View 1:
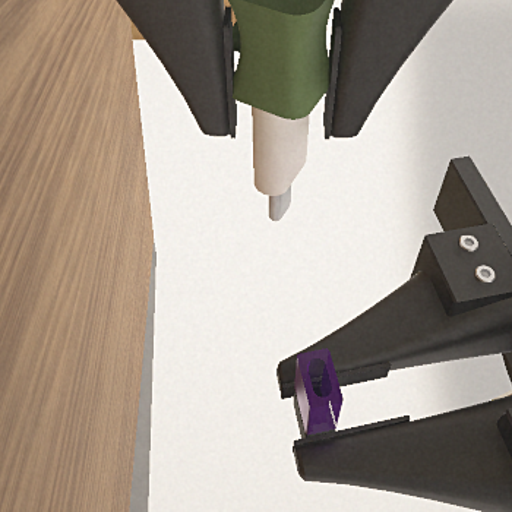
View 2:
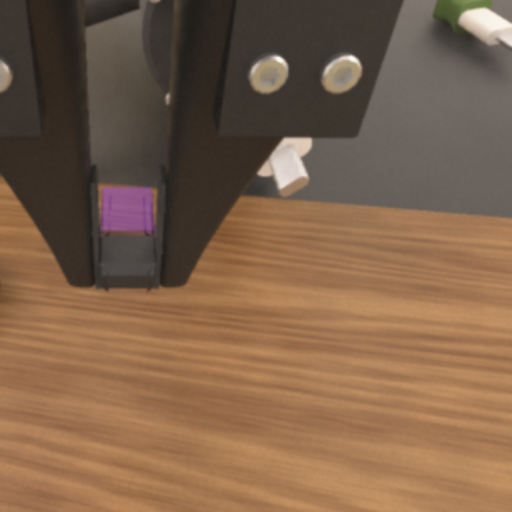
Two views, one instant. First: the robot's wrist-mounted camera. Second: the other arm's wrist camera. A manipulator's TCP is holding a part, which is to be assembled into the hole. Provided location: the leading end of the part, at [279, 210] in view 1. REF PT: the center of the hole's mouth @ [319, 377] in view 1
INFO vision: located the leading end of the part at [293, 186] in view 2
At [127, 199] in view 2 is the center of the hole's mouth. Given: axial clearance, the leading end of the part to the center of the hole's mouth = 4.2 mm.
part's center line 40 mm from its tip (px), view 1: [283, 56]
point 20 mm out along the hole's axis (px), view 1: [328, 323]
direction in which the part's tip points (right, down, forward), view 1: [-0.01, 0.68, 0.74]
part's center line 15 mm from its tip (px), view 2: [279, 148]
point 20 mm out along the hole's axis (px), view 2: [126, 148]
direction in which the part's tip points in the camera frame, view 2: [0.00, 0.72, -0.70]
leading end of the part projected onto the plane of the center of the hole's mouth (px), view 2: [298, 198]
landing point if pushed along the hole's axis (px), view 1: [279, 222]
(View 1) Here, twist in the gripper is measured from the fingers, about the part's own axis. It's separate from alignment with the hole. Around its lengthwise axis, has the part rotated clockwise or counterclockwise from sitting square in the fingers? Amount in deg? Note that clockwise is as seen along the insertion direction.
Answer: clockwise, 28.1 degrees
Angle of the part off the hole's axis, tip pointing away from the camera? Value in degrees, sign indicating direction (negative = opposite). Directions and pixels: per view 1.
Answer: 0.0
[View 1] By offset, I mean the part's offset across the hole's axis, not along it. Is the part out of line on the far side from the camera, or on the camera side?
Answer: On the far side from the camera, 33.2 mm.
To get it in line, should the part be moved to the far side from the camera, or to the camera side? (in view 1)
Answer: To the camera side, 33.2 mm.
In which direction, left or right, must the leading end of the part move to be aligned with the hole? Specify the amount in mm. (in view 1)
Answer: right, 9.9 mm
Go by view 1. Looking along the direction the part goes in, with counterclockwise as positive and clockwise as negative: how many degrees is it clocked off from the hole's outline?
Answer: -40.7°
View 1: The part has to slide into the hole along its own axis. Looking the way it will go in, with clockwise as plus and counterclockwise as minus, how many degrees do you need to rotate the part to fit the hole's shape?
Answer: -40.7°
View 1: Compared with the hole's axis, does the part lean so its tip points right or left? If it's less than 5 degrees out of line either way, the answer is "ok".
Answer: ok
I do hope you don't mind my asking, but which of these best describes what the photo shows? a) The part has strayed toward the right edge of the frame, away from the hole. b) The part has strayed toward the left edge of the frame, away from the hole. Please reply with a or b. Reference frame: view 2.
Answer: a
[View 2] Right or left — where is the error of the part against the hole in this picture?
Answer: Right
